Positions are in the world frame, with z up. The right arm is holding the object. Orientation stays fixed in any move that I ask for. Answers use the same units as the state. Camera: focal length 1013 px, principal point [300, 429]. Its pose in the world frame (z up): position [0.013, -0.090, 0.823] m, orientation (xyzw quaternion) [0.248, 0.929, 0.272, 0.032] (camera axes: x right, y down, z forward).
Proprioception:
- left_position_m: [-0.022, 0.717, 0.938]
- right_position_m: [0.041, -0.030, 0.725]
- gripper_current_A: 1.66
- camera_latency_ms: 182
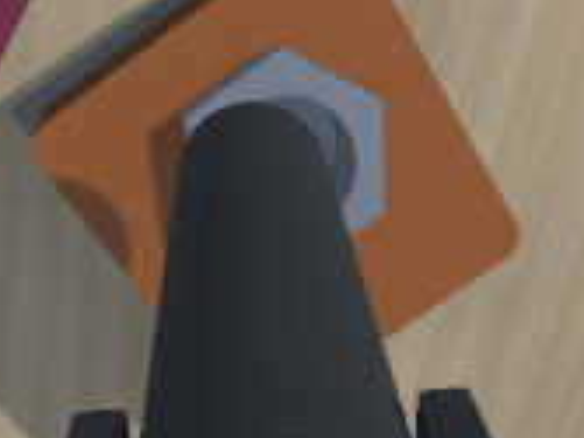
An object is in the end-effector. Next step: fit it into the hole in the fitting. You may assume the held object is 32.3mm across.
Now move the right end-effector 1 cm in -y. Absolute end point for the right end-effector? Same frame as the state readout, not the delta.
[0.041, -0.040, 0.725]
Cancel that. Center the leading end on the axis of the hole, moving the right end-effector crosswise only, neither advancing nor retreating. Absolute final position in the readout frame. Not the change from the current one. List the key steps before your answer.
Now at [0.041, -0.030, 0.725]
Move by [-0.008, 0.009, -0.001]
x: 0.041 - 0.008 = 0.033
y: -0.030 + 0.009 = -0.021
z: 0.725 - 0.001 = 0.724
So: [0.033, -0.021, 0.724]
